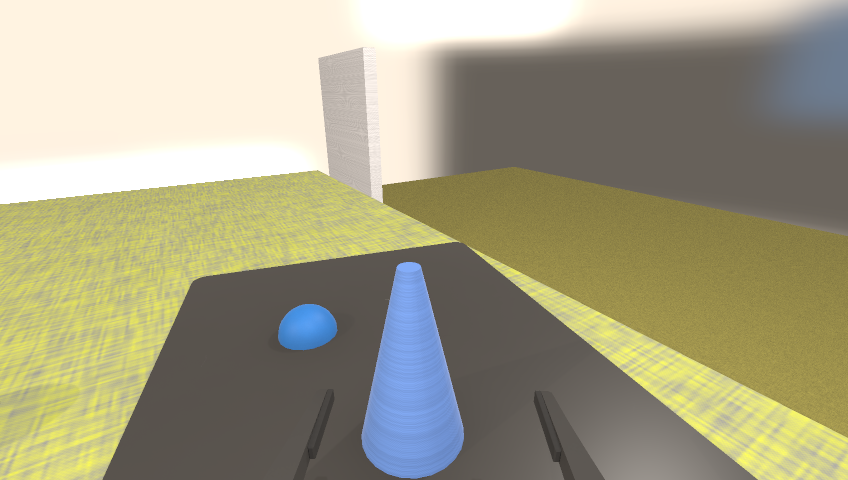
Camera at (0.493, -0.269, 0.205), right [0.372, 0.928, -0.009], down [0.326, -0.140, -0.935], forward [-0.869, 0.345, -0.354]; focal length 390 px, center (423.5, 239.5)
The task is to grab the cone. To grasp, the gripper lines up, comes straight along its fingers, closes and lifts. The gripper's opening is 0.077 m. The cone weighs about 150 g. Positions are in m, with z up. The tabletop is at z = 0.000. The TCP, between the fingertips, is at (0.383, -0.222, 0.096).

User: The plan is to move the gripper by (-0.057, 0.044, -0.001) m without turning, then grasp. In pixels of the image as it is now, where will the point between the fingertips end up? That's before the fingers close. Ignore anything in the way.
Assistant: (466, 305)

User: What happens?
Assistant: A finger hits the cone on the way in.

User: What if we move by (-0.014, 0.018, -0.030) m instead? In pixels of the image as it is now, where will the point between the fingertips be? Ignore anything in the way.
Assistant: (458, 414)

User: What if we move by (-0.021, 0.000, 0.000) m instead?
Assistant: (414, 362)

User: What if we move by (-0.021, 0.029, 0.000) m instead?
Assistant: (473, 347)

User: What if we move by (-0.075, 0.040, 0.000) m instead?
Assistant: (445, 290)
